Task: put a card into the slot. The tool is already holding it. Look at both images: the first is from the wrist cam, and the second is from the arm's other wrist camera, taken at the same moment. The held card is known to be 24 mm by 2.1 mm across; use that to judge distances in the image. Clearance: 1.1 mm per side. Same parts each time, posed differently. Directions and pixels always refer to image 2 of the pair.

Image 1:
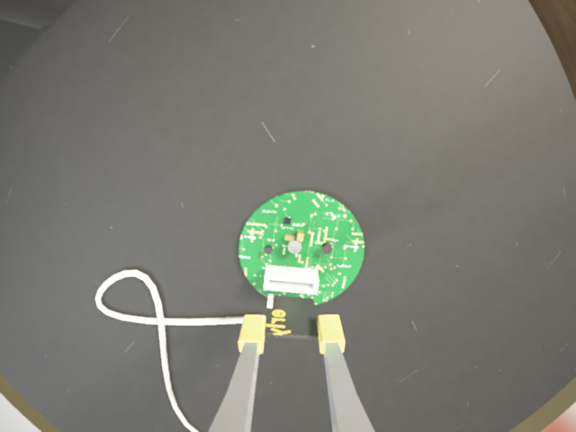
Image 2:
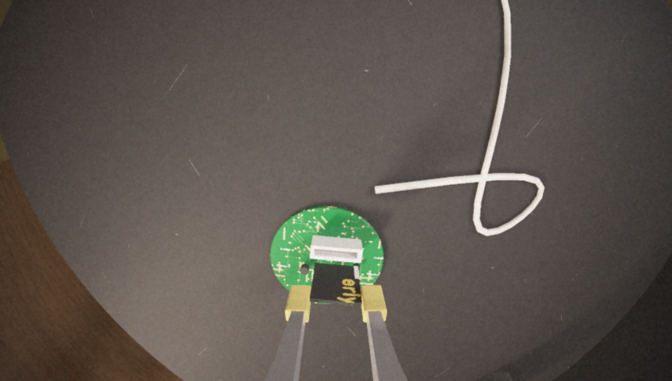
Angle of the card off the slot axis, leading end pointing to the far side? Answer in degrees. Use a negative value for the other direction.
0
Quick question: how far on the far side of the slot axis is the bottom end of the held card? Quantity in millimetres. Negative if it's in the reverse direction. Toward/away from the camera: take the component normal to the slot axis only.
-0.2
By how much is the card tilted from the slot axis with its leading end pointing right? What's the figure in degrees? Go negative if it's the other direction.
0
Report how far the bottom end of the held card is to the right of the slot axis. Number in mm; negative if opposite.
0.0
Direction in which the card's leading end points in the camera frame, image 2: [0.01, -0.29, 0.96]

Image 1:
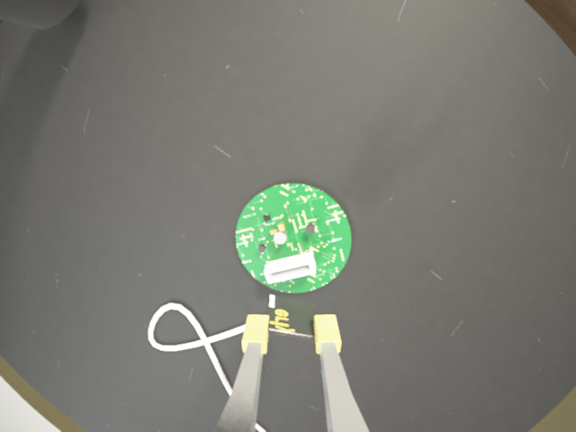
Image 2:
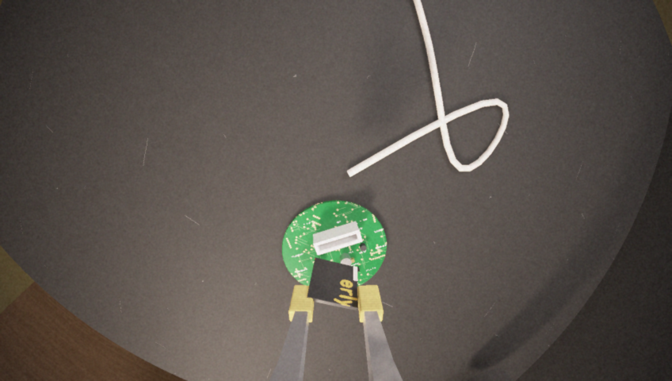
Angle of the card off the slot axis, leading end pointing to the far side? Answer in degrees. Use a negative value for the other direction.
-2
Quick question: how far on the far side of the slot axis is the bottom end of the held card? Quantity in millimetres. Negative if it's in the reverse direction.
-3.2
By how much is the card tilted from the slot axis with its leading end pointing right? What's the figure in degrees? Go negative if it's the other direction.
8
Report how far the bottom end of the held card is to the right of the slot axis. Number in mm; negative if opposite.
-3.4
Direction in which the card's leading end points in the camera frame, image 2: [0.05, -0.36, 0.93]
